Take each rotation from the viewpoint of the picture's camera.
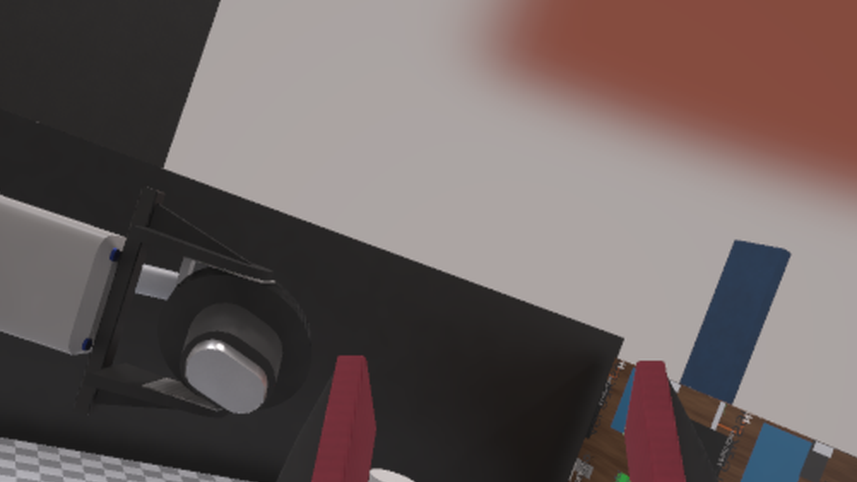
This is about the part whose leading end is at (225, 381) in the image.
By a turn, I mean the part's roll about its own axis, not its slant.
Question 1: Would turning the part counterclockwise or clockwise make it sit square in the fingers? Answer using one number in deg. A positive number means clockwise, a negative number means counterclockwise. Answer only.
-20
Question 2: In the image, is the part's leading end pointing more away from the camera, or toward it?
toward
